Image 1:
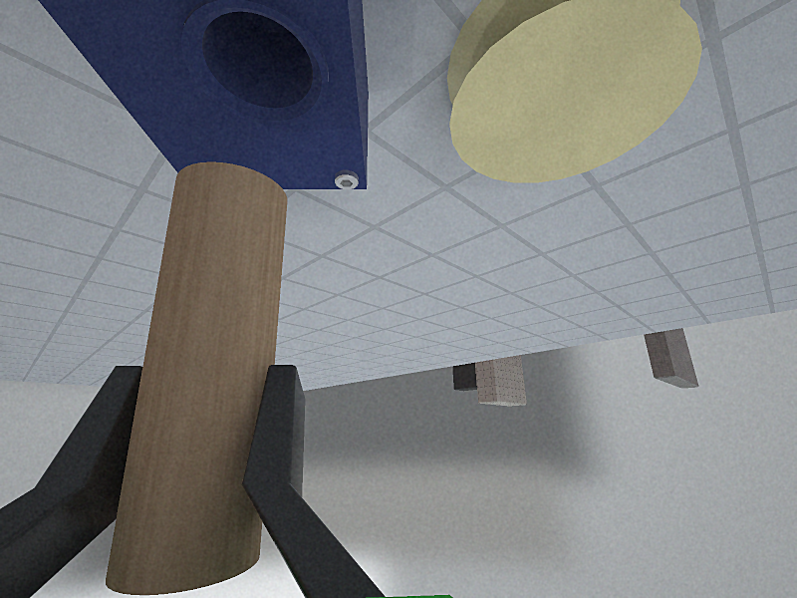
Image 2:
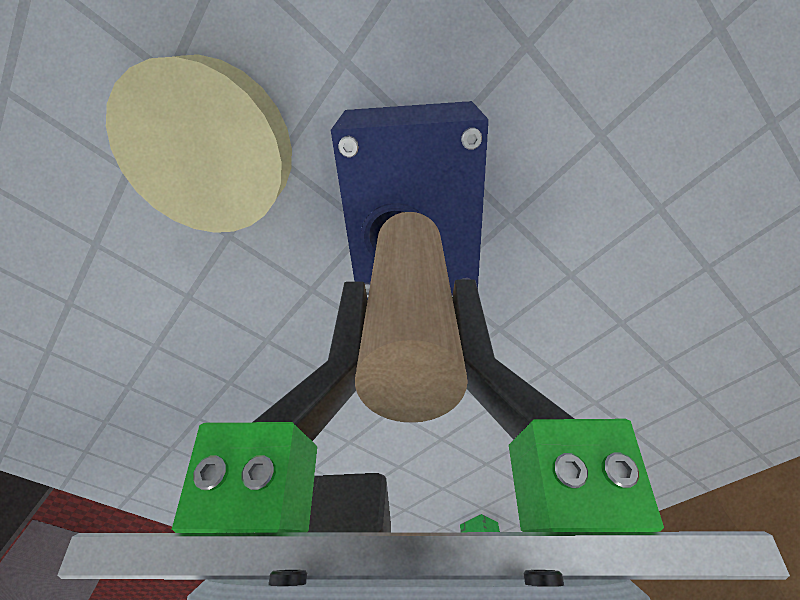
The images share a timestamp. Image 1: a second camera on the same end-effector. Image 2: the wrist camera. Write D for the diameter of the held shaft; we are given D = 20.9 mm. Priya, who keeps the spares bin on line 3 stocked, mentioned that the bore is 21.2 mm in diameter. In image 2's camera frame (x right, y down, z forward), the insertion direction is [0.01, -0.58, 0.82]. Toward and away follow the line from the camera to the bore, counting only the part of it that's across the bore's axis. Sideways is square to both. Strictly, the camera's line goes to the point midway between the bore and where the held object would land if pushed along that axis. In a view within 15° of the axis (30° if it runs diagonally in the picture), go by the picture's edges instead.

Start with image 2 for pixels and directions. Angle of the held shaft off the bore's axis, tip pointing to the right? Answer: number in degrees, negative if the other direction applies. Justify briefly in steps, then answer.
Tip at (409, 242)
50 mm back along its center line: (410, 334)
If it were straight, that would be at (411, 344)
The difference has a component of 1.2 px to the left
At about 4.51 px/mm, that's 1.2 / 4.51 = 0.3 mm
Its rear end leans asin(0.3 / 50) = 0° that way
Answer: 0
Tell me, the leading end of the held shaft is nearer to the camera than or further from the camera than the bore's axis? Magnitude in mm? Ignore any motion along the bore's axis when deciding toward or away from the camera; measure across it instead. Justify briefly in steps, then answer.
Image 2: tip at (409, 242), bore at (395, 238)
Image 1: tip at (234, 194), bore at (258, 72)
Let g be the gap along the axis, d the offset away from image 2's camera, and s the offset to the right in image 2
s ≈ 4.8 mm
In image 2 it looks 1.2 mm out along the axis: 0.44 g + 0.9 d - 0.03 s = 1.2
In image 1 it looks 23.0 mm out along the axis: 0.67 g - 0.69 d + 0.26 s = 23.0
Solving: g = 22.6 mm, d = -9.6 mm
Answer: Nearer, 9.6 mm
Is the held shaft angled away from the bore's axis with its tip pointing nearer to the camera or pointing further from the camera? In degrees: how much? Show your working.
If it were straight, the held shaft would be seen about 27° from end-on
It's seen about 24° from end-on
Its rear end leans 27 - 24 = 3° nearer to the camera, so its tip points further from the camera
Answer: Further, 3 deg
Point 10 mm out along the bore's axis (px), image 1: (253, 111)
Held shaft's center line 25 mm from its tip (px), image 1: (219, 312)
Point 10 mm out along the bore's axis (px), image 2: (395, 250)
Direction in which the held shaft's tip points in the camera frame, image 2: [0.02, -0.53, 0.85]
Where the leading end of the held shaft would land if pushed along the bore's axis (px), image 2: (408, 215)
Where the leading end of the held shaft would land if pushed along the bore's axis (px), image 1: (247, 109)
